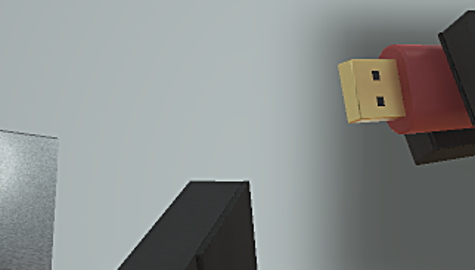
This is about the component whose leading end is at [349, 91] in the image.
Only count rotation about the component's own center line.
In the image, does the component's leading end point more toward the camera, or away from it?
toward
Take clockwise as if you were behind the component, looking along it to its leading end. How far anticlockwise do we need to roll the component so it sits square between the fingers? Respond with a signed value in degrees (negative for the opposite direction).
-14
